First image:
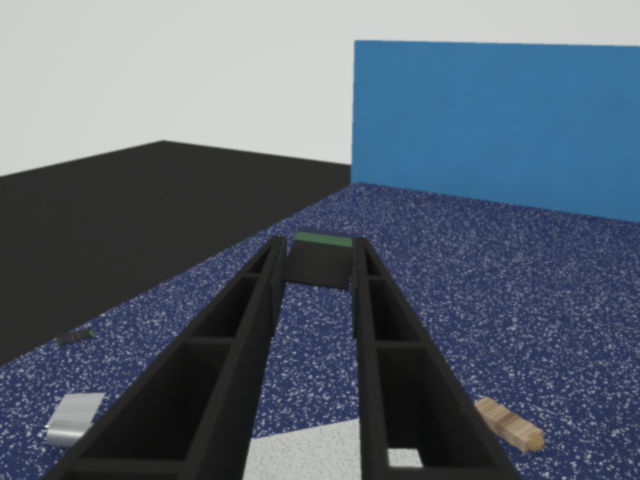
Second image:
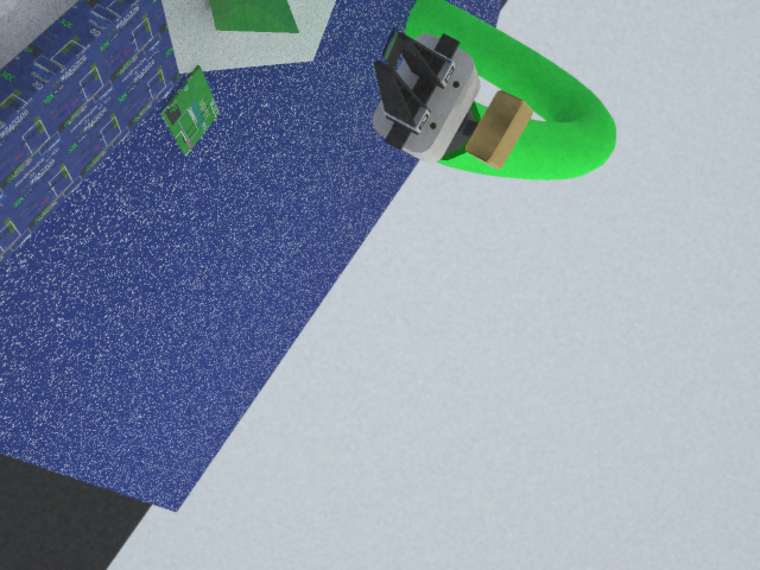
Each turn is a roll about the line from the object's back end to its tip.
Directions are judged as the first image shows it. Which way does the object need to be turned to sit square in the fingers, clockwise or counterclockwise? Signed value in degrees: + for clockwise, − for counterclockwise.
-6
